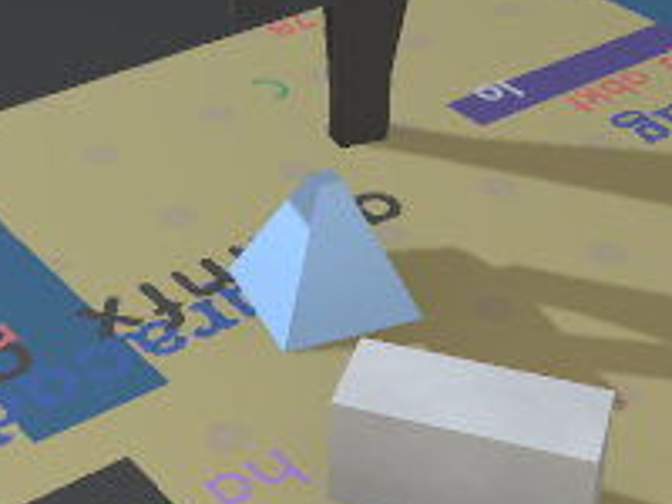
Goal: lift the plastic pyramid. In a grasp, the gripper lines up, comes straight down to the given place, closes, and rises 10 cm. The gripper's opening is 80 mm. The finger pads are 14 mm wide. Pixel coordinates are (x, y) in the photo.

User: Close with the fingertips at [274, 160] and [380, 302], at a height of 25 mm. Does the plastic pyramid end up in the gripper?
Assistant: Yes
